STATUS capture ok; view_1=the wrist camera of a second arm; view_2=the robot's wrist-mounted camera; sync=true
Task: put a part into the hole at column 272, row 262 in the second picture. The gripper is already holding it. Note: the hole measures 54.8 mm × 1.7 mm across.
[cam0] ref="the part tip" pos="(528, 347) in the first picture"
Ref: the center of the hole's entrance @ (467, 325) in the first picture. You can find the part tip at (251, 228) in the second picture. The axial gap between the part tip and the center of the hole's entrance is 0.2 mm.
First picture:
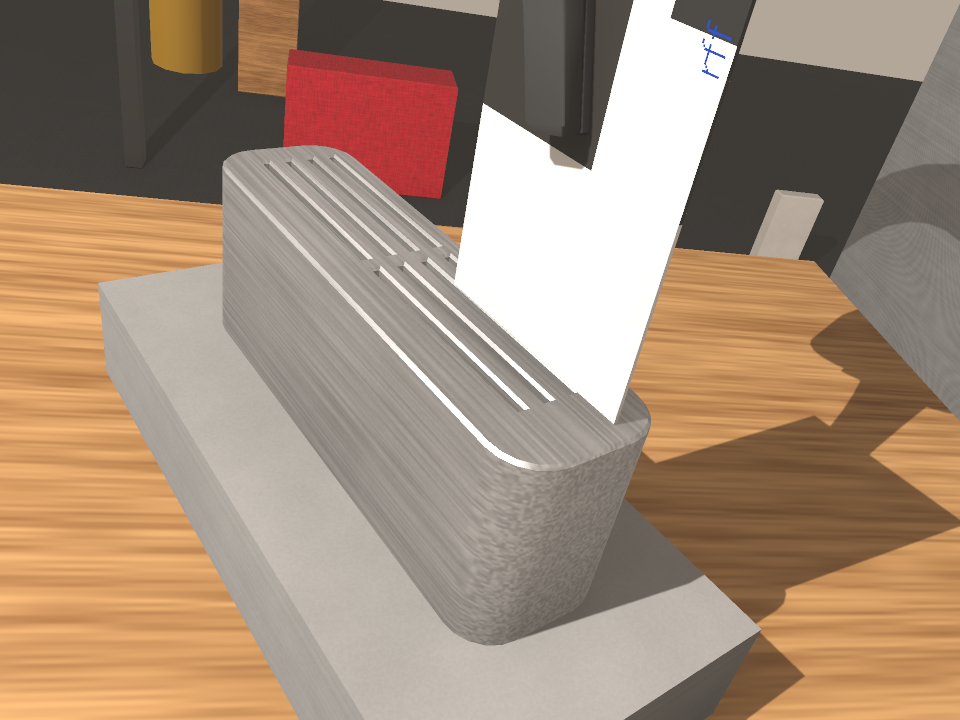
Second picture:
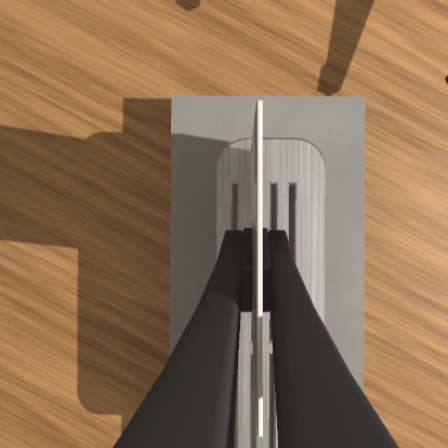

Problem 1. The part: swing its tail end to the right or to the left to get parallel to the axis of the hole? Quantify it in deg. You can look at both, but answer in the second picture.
1° left
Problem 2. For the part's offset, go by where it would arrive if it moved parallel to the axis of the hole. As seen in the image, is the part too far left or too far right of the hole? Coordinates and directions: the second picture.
Too far left
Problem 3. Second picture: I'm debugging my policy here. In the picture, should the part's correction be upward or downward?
Downward
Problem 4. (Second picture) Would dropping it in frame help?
Yes
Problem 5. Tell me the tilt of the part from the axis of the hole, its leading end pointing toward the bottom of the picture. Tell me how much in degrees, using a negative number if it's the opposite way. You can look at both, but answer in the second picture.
0
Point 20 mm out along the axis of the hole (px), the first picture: (483, 242)
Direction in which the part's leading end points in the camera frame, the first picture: [-0.15, 0.80, 0.58]
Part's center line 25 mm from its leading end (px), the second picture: (253, 234)
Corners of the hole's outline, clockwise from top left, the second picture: (270, 185), (275, 185), (274, 339), (269, 339)
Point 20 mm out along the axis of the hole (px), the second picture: (275, 272)
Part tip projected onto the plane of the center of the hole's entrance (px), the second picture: (251, 228)
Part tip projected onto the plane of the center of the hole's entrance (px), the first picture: (527, 348)
